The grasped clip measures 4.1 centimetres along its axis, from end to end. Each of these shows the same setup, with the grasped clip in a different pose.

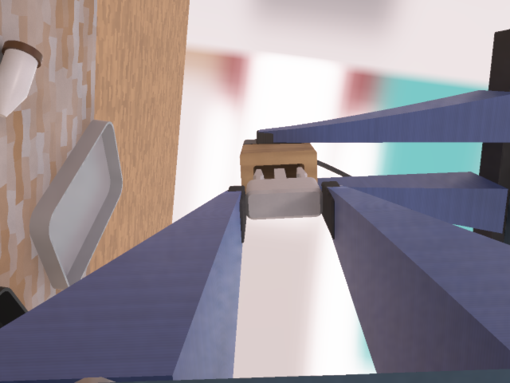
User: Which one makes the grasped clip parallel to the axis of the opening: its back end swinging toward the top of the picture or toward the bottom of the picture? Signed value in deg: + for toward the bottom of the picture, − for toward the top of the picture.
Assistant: 0
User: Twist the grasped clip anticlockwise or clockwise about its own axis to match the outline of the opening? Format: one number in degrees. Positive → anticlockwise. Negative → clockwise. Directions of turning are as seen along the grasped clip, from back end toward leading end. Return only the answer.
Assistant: 0
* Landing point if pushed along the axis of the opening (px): (278, 173)
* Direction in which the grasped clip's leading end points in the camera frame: [0.02, -0.25, 0.97]

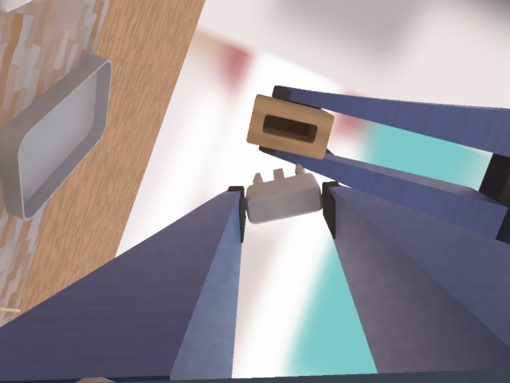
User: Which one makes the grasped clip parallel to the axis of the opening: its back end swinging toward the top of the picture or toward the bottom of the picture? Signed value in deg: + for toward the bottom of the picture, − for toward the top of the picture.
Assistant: 0
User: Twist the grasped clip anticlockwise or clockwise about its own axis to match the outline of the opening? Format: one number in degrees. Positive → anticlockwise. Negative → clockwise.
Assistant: -25
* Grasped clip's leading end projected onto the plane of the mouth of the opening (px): (279, 176)
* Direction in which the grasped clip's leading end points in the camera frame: [0.01, -0.25, 0.97]

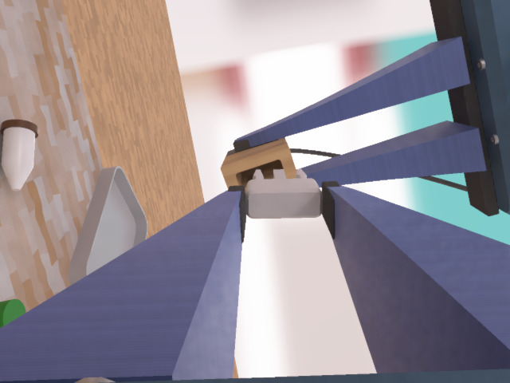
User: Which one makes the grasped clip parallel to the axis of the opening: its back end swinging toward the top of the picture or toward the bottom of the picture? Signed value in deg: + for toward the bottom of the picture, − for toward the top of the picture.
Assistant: 0
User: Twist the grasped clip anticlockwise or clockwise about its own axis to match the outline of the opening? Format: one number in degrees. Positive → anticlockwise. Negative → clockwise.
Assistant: +18
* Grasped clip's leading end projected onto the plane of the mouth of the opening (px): (276, 168)
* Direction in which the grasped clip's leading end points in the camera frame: [0.01, -0.24, 0.97]

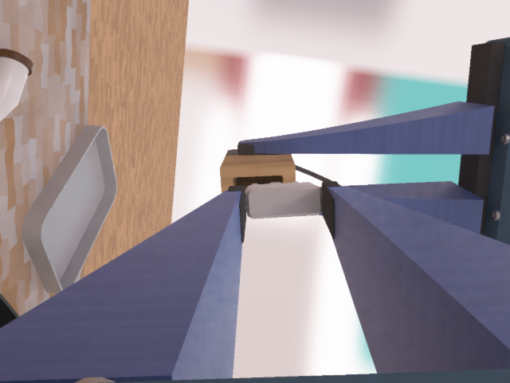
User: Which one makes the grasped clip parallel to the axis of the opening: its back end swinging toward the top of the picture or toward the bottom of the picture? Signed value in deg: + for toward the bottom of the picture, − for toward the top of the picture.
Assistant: +9
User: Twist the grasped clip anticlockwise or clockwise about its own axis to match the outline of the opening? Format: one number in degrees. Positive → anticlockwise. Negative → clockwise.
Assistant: 0
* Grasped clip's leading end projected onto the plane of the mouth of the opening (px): (274, 185)
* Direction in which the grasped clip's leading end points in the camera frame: [-0.03, -0.10, 1.00]
